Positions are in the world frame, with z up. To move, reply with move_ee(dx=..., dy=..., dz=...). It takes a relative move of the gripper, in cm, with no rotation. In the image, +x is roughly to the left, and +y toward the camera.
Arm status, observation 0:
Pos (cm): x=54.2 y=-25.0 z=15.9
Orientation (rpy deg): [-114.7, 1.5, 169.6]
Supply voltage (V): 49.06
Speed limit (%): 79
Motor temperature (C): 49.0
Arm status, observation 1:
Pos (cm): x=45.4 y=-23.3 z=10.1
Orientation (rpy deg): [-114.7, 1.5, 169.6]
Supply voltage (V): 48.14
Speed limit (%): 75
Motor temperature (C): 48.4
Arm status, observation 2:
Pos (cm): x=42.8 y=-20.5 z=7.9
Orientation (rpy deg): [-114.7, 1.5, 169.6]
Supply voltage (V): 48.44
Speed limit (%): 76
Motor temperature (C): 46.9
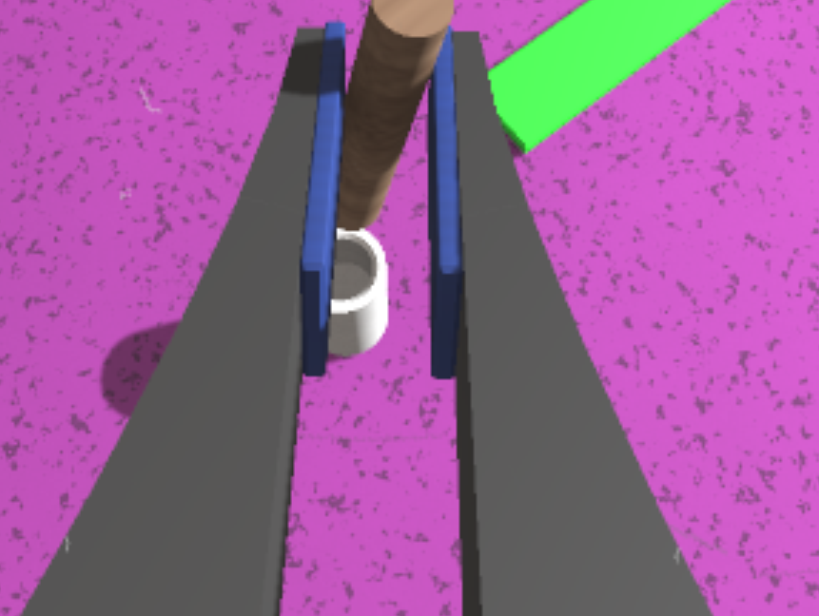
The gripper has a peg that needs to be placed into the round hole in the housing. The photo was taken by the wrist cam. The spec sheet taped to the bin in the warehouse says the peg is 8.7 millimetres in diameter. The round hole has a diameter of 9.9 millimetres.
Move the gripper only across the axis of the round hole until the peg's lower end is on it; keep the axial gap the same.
move_ee(dx=0.3, dy=0.0, dz=0.0)
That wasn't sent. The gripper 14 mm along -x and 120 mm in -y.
move_ee(dx=-1.4, dy=-12.0, dz=0.0)
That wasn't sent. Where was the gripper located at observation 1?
x=45.4 y=-23.3 z=10.1
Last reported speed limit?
76%
